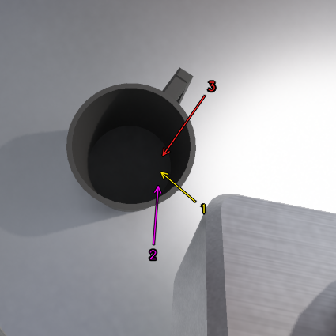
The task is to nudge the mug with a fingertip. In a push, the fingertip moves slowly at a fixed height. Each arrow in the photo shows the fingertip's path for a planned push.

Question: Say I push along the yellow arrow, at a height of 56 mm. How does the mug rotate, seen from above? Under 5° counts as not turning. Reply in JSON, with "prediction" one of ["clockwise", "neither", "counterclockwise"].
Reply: {"prediction": "neither"}
